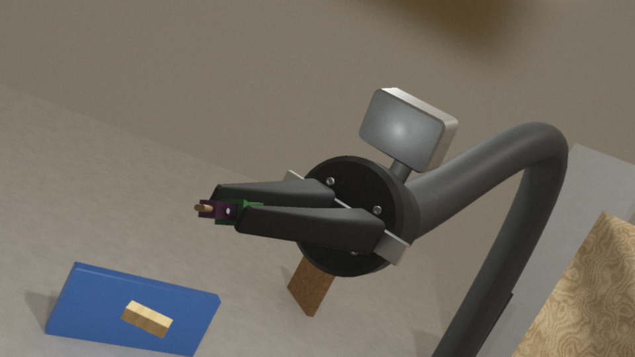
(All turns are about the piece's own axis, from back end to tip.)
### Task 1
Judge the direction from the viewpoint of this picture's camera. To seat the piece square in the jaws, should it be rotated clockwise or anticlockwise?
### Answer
clockwise
